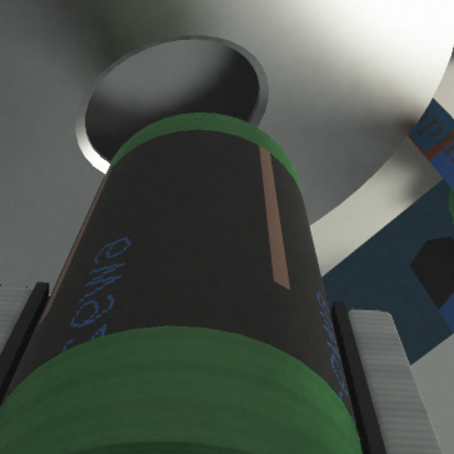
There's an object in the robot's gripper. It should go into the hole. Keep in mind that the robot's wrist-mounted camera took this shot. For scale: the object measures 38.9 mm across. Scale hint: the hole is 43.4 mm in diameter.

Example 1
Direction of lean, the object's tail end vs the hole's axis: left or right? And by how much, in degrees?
14° left

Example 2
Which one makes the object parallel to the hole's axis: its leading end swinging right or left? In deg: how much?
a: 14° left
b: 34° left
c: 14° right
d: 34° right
a

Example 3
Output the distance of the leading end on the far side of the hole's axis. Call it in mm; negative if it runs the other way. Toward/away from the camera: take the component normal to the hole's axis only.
-1.4

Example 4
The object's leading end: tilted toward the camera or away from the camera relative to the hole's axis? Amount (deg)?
21° away

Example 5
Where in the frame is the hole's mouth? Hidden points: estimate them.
(178, 115)

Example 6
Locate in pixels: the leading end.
(202, 196)

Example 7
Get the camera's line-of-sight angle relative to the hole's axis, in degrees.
46

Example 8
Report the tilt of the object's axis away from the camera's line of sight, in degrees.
37

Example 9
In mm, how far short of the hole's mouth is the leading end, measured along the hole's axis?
24.3 mm

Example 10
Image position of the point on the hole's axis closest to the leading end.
(204, 200)

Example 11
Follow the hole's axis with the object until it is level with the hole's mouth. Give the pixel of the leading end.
(176, 112)

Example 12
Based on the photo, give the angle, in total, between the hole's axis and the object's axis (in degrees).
25
